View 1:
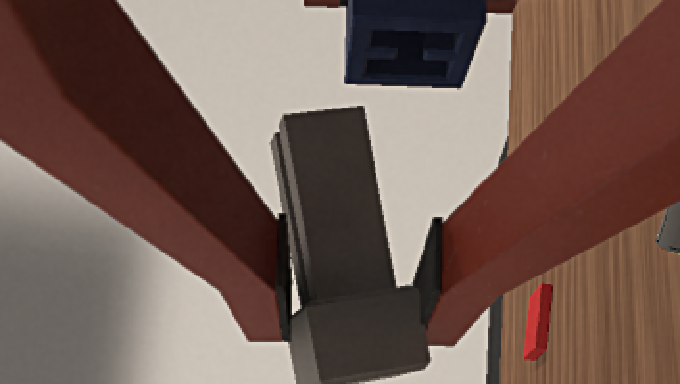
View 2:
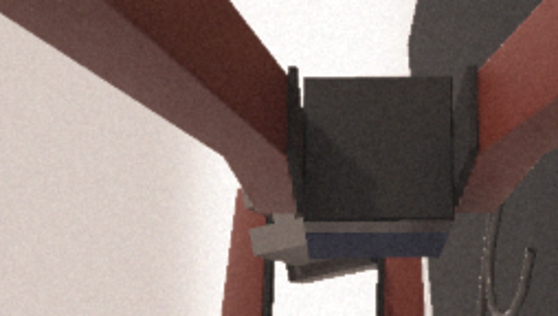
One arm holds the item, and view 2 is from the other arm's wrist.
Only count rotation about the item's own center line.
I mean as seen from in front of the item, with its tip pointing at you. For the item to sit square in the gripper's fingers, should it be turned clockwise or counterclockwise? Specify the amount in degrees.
13° clockwise

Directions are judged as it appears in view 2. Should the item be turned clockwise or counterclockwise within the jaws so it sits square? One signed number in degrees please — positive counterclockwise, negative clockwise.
-13

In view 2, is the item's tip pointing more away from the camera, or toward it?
Toward
